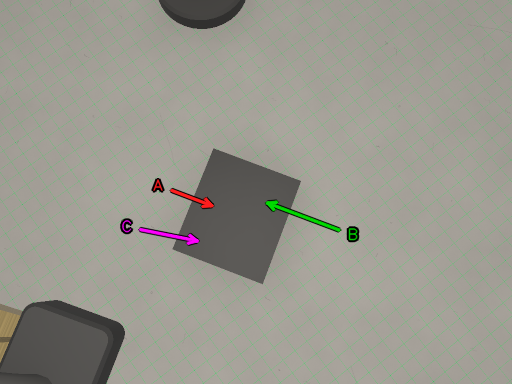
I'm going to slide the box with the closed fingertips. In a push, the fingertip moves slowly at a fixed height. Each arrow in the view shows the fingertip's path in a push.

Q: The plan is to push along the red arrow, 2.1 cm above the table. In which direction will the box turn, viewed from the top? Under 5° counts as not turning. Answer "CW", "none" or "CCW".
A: none
